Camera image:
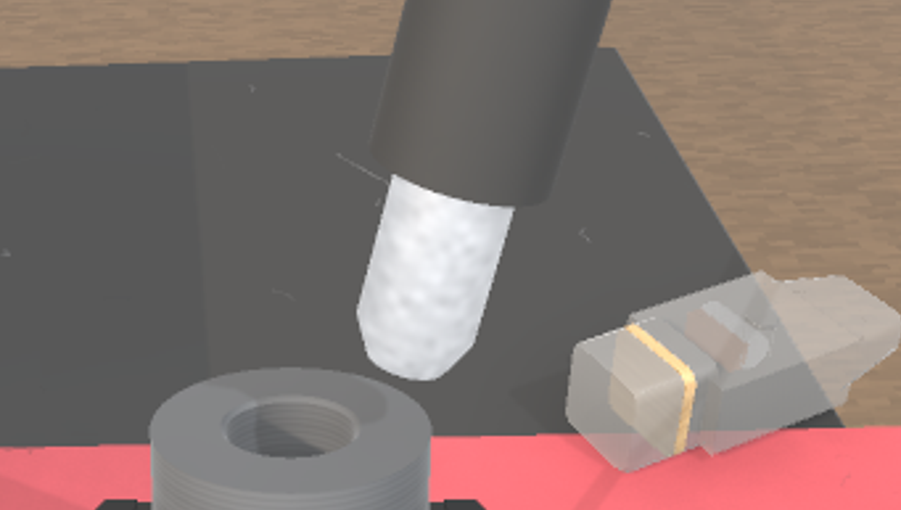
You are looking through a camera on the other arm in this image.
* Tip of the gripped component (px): (406, 358)
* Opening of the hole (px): (290, 425)
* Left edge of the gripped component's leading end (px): (366, 350)
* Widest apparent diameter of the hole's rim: 129 px
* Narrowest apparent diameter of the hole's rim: 57 px
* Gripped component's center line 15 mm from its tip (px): (461, 161)
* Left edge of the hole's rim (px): (226, 424)
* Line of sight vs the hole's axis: 64°
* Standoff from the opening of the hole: 6 mm
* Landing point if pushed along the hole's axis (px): (404, 433)
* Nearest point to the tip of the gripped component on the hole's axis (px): (290, 351)
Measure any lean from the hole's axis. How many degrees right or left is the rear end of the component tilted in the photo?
13° right.
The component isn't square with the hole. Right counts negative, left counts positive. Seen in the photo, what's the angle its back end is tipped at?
-13°
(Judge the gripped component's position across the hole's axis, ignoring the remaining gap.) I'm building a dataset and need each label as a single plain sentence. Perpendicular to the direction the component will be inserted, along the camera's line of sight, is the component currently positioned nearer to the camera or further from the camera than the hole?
It is positioned nearer to the camera.
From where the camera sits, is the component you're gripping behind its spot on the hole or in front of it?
In front
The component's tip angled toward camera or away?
away
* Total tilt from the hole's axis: 13°
